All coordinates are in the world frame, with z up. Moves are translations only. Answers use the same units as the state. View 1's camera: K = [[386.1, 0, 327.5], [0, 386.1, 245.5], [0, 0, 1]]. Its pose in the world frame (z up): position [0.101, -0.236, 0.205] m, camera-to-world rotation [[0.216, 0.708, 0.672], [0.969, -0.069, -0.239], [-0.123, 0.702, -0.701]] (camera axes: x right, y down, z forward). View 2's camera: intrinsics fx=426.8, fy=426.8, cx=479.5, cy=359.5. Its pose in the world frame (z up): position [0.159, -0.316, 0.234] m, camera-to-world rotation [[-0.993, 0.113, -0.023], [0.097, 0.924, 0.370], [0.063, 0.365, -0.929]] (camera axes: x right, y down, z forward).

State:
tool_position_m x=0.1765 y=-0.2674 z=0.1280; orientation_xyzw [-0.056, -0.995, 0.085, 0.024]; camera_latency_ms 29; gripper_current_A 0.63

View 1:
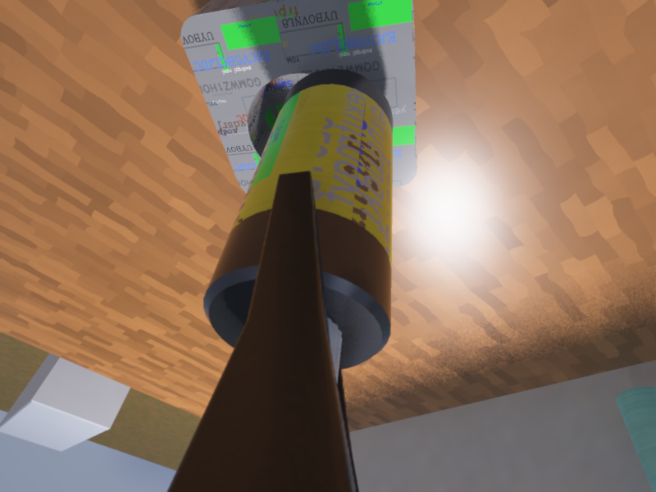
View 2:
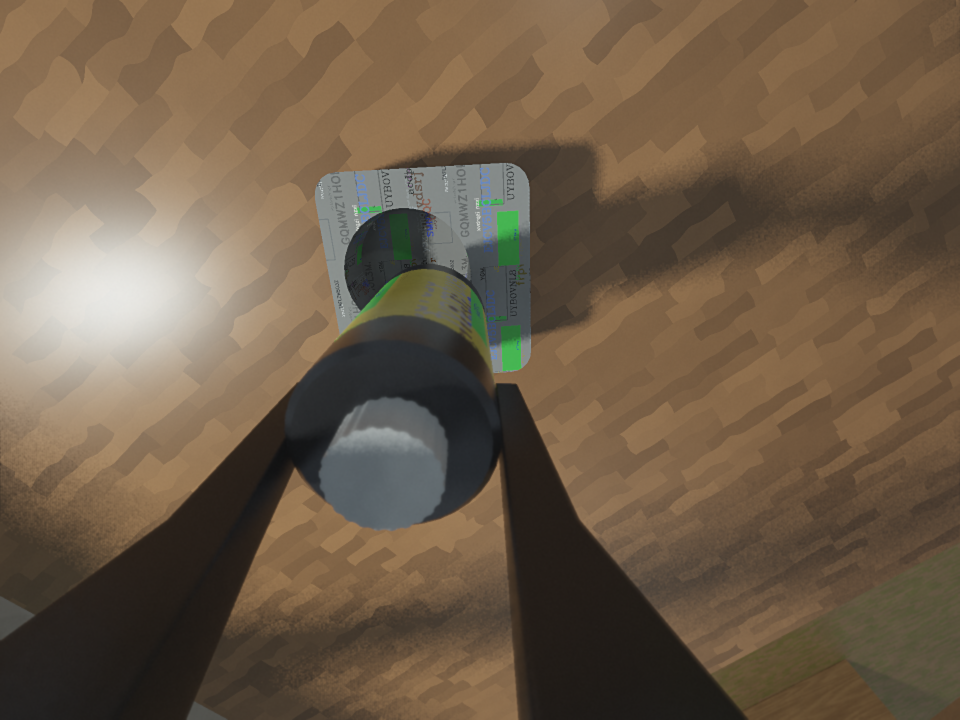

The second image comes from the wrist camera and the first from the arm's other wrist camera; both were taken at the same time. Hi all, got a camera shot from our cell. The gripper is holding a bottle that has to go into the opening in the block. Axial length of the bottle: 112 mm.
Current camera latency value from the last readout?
29 ms

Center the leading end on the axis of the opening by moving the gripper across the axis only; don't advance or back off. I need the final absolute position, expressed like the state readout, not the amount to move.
x=0.1846 y=-0.2852 z=0.1280
